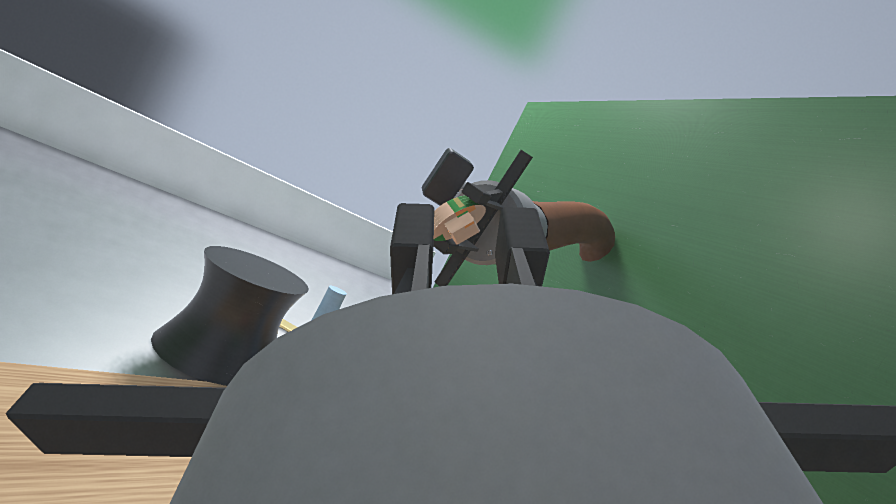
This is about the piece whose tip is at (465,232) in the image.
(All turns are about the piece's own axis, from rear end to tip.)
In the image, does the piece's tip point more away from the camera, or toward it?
Toward

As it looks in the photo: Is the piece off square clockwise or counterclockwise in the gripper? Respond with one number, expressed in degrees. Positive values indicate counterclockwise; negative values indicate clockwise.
-30

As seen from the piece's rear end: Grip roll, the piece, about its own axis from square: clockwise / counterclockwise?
Counterclockwise

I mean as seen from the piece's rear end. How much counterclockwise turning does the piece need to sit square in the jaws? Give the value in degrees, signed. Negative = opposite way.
-30
